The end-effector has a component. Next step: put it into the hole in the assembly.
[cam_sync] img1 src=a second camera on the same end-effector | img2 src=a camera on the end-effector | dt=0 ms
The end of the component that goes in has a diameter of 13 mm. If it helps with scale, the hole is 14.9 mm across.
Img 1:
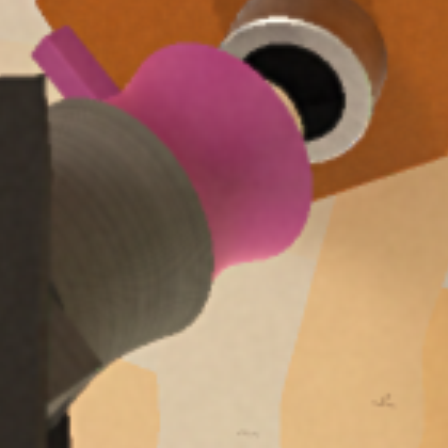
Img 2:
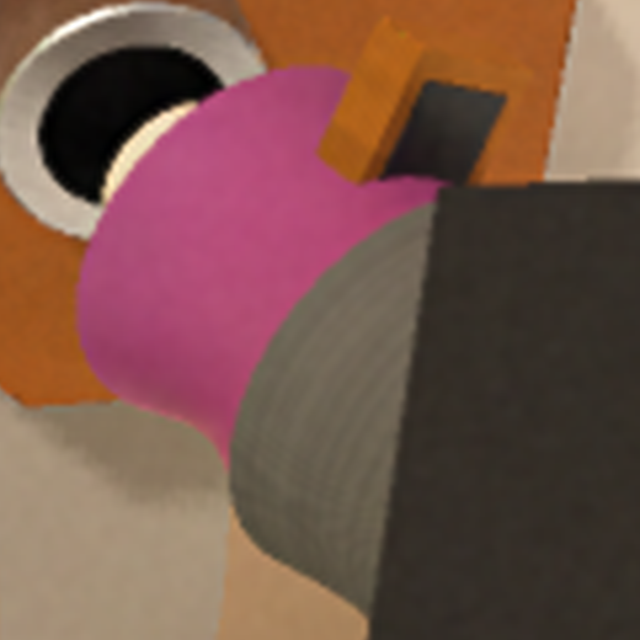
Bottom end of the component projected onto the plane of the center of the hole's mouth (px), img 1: (277, 92)
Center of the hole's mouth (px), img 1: (288, 93)
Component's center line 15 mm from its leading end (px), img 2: (290, 277)
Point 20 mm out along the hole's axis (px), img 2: (187, 279)
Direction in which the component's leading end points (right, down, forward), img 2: [-0.67, -0.40, 0.63]
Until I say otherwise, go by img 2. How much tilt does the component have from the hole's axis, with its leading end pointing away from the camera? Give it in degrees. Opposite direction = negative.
-6.3
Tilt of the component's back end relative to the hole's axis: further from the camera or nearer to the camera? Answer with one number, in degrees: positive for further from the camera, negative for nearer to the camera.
6.3
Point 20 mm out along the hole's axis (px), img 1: (249, 176)
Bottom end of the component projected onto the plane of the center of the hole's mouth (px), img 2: (156, 121)
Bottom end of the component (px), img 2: (175, 177)
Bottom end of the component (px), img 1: (262, 123)
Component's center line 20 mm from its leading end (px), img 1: (162, 185)
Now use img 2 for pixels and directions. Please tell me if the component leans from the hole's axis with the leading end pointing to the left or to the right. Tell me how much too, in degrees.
20.5° left
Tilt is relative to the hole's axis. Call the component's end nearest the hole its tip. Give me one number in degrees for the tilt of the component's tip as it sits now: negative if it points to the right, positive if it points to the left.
+20.5°
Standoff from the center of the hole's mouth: 8 mm
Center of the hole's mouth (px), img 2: (136, 127)
